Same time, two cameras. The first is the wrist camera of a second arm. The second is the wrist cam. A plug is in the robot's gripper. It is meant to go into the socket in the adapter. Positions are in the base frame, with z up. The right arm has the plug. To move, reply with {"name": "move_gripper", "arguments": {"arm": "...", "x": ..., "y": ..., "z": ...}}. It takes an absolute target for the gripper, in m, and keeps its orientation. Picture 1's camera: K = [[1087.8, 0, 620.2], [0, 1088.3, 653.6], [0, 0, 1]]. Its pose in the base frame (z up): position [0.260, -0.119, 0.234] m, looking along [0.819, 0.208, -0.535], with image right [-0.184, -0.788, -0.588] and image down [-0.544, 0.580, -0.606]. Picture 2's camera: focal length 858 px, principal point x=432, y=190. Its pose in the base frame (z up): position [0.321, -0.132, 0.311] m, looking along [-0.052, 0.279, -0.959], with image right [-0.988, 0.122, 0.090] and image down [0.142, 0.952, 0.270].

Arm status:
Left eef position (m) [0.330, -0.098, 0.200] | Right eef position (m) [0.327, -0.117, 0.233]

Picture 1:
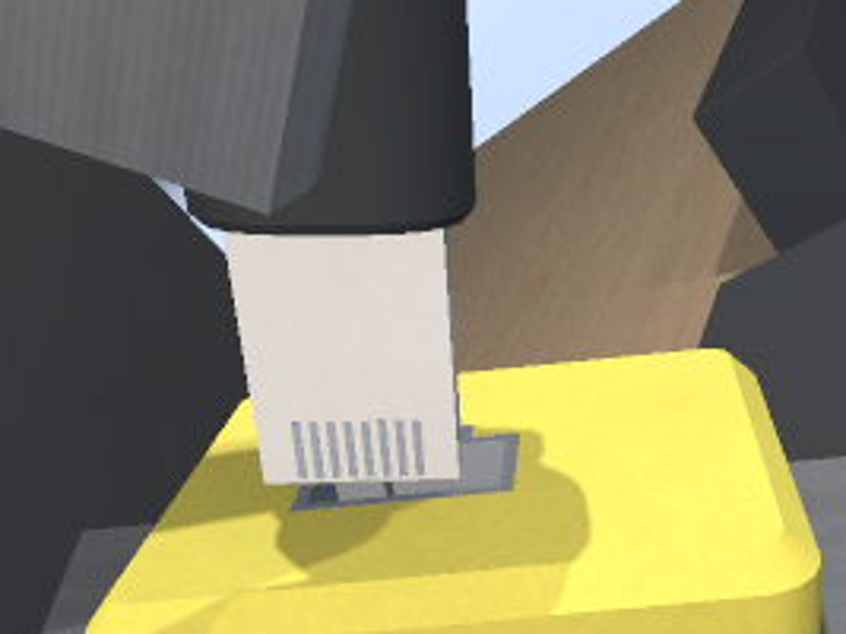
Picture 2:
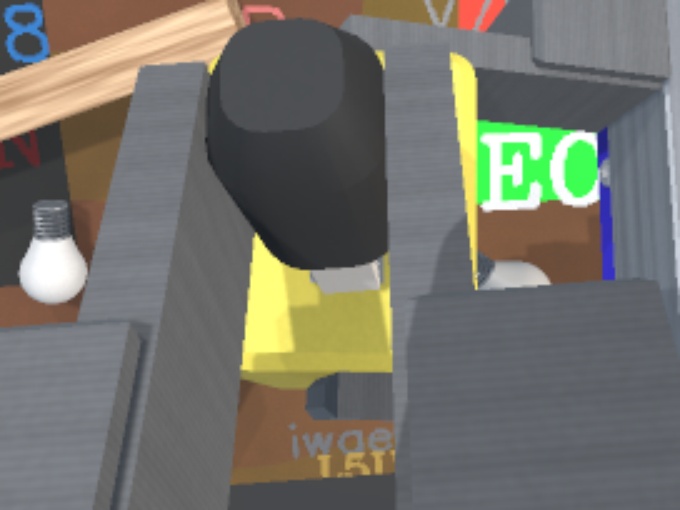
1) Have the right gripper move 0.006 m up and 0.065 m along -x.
{"name": "move_gripper", "arguments": {"arm": "right", "x": 0.262, "y": -0.117, "z": 0.239}}
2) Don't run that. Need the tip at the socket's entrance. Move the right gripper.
{"name": "move_gripper", "arguments": {"arm": "right", "x": 0.327, "y": -0.119, "z": 0.231}}
